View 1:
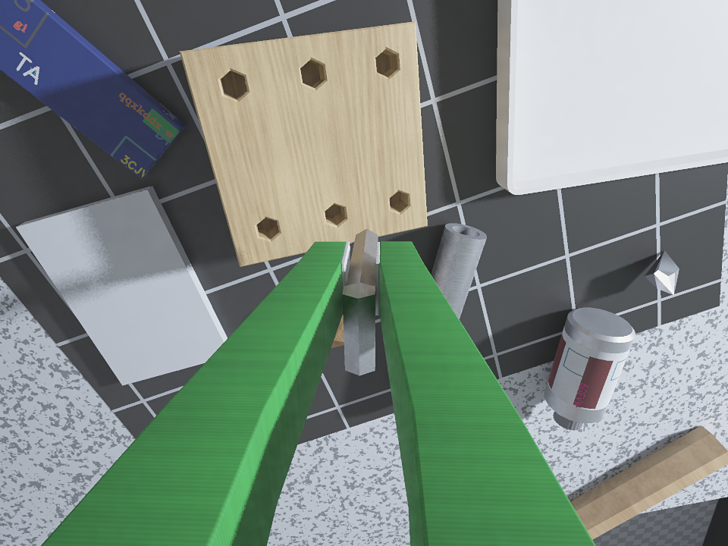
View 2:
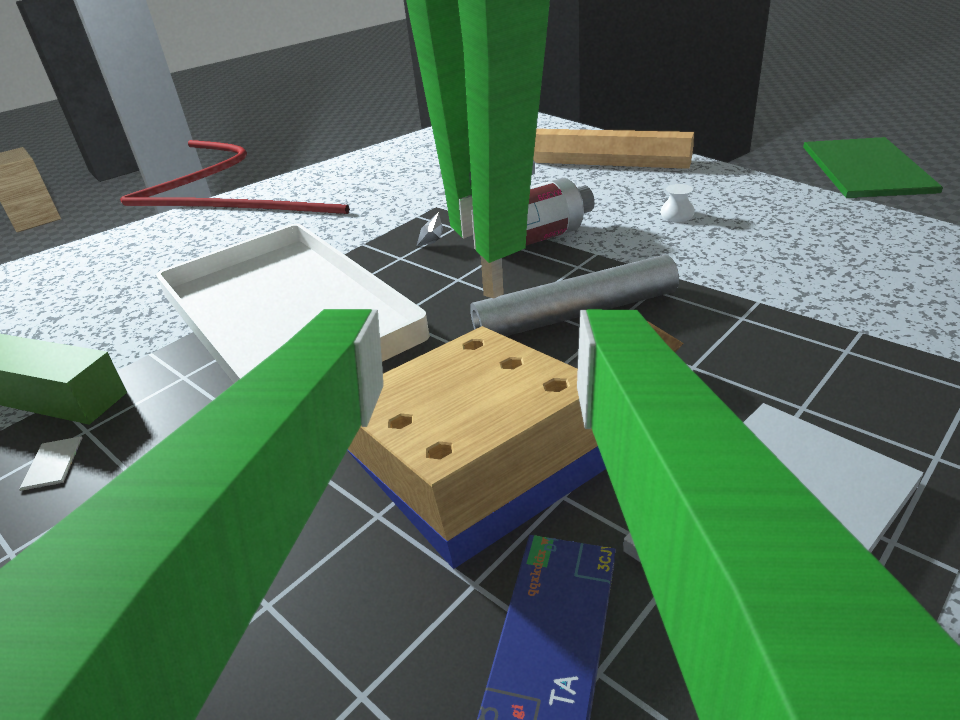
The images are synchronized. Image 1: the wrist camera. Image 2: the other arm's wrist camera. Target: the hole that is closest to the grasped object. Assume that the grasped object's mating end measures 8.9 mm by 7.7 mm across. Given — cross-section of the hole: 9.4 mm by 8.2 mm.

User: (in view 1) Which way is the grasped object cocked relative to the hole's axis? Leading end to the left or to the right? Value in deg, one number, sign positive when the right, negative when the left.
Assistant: 18
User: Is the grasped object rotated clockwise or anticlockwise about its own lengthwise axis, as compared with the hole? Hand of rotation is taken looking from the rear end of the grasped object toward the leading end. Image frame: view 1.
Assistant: Clockwise
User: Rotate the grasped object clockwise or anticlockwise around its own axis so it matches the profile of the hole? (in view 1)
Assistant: Anticlockwise
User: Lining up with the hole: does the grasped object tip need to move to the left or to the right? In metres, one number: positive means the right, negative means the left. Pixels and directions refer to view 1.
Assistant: -0.005
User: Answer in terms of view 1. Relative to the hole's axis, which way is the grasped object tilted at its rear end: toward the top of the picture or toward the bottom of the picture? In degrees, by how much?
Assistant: Up, 2°
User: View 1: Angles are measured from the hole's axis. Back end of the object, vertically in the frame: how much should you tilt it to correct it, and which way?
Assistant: 2°, down
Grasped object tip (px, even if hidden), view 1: (366, 240)
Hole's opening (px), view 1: (335, 215)
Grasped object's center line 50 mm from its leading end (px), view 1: (359, 307)
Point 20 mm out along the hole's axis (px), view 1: (346, 231)
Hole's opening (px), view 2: (511, 363)
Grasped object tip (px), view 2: (493, 292)
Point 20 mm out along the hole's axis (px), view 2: (503, 318)
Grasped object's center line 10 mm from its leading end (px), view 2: (492, 271)
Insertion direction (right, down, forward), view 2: [0.18, 0.87, 0.47]
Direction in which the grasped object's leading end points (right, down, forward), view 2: [0.06, 0.71, 0.70]
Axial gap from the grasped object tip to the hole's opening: 0.030 m
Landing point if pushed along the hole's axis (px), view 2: (506, 358)
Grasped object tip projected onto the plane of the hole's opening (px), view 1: (347, 215)
